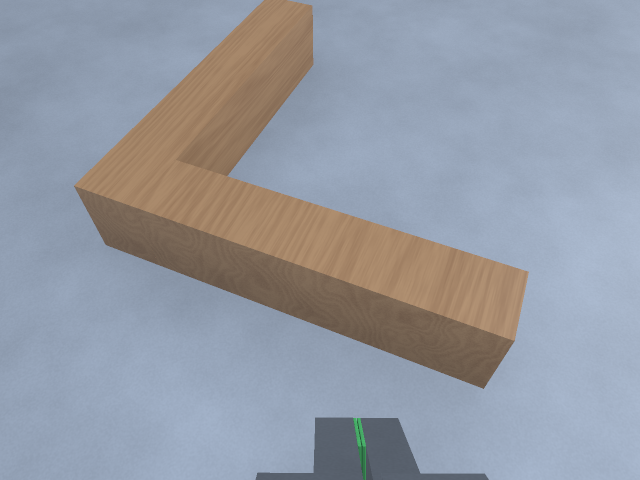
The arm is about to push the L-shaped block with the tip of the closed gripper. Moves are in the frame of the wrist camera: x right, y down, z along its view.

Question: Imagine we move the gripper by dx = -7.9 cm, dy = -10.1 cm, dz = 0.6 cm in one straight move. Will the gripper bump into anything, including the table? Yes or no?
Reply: No

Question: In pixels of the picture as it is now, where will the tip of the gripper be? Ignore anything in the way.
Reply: [83, 104]

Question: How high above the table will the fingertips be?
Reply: 6.9 cm
